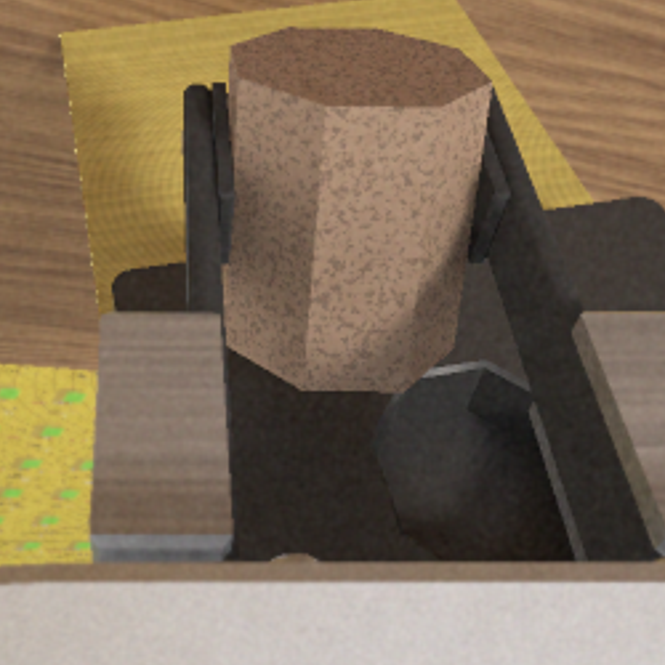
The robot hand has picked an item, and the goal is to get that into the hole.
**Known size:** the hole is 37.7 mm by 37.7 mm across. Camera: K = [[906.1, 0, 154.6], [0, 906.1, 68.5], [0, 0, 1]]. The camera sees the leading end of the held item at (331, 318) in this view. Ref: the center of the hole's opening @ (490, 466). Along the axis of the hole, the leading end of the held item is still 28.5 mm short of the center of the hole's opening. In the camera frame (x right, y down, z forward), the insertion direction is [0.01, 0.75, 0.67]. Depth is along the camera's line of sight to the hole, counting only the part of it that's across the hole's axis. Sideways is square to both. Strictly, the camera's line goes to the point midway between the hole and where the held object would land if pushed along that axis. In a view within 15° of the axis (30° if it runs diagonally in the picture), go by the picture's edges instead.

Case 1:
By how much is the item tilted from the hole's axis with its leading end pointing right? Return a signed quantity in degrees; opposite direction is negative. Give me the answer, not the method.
+10
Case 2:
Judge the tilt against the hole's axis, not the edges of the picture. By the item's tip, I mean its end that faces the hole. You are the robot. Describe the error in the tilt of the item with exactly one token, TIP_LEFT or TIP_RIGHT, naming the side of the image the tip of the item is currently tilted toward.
TIP_RIGHT
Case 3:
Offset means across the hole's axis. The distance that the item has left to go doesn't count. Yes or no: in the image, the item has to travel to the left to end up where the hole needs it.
No
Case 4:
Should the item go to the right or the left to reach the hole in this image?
The right
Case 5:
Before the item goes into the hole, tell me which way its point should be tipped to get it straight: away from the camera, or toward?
Away
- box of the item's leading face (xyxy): [220, 260, 448, 391]
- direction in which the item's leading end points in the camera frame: [-0.01, 0.94, 0.33]
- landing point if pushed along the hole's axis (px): (312, 404)
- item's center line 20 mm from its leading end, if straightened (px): (347, 244)
